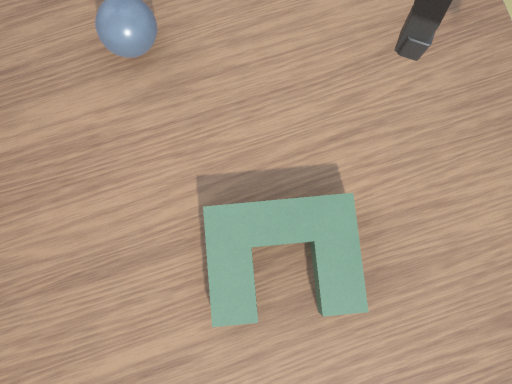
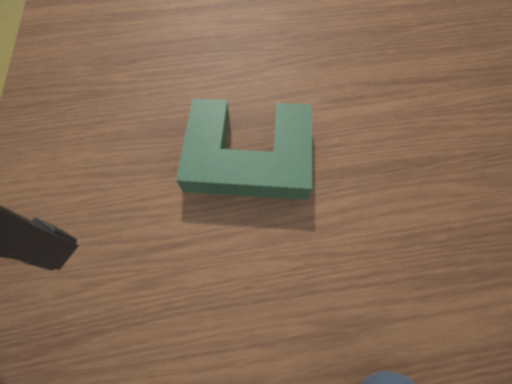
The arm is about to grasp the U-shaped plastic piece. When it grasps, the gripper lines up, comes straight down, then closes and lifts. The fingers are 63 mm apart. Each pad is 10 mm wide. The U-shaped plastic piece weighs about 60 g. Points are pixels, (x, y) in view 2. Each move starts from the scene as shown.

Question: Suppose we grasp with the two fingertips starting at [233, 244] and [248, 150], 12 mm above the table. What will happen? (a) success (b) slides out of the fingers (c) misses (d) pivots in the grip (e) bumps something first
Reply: a

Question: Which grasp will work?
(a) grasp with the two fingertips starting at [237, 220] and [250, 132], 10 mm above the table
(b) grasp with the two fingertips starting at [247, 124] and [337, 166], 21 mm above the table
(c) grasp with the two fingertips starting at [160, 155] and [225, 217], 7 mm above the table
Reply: (a)

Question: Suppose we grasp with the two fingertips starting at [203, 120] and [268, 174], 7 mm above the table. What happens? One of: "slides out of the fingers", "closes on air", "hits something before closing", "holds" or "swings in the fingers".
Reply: hits something before closing

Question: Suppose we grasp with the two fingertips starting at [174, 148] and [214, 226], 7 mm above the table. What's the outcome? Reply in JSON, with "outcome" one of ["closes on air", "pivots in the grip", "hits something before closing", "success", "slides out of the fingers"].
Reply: {"outcome": "slides out of the fingers"}

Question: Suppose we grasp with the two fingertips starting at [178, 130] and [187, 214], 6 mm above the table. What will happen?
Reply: It slips out as the fingers close.

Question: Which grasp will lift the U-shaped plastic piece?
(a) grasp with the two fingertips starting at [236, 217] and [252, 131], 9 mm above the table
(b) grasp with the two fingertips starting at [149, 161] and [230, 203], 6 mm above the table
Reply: (a)

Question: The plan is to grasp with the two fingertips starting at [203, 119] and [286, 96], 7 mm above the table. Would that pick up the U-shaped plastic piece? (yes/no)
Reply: no

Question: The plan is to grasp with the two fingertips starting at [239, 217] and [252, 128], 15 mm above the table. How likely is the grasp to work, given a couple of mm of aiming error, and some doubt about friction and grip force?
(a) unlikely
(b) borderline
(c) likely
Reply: b
